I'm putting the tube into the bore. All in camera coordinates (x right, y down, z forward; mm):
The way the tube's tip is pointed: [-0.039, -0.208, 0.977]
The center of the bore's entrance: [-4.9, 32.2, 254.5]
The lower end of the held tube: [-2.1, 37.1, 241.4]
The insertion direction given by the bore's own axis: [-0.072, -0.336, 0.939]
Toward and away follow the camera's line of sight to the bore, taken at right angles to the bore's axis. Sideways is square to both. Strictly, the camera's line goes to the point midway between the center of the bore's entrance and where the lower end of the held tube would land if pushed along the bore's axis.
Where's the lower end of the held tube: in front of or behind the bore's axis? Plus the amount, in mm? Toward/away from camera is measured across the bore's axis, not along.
Behind, 0.4 mm
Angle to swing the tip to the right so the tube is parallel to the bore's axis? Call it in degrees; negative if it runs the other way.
-1
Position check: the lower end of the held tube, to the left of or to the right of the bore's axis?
Right
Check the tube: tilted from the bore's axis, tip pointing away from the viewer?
Yes
